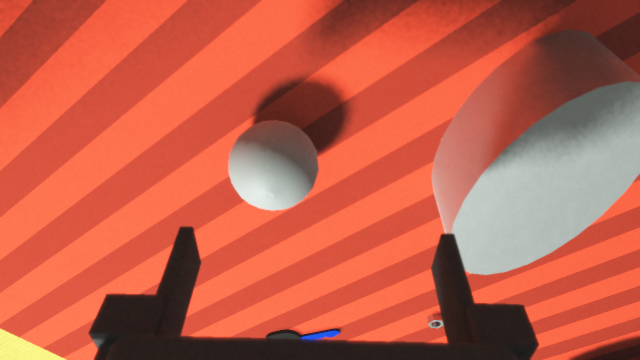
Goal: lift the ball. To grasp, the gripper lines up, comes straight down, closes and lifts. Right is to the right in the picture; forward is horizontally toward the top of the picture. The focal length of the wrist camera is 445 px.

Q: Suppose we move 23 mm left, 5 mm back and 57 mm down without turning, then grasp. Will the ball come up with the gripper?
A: Yes

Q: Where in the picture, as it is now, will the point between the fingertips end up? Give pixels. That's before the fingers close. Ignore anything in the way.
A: (266, 158)

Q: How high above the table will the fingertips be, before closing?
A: 20 mm

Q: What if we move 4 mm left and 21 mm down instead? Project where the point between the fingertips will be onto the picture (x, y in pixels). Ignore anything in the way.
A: (306, 204)

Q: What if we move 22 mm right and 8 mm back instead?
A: (380, 263)
